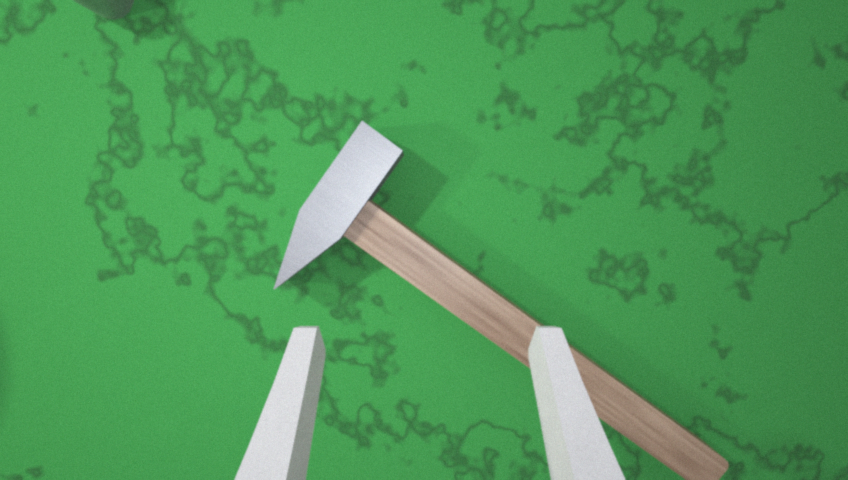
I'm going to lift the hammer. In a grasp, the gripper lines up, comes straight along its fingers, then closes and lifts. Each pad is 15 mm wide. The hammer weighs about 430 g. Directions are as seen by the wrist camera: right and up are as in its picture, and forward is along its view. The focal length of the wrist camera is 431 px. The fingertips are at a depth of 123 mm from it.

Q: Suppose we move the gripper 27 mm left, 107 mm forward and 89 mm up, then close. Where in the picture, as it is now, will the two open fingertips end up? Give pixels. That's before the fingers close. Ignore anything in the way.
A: (319, 125) and (431, 125)

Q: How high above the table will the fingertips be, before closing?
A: 10 mm

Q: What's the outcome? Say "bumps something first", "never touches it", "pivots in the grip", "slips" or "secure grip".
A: pivots in the grip

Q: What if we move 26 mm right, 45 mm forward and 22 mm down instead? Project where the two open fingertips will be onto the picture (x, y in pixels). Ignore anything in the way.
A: (416, 369) and (570, 369)

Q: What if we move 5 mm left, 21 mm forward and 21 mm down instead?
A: (323, 387) and (502, 387)
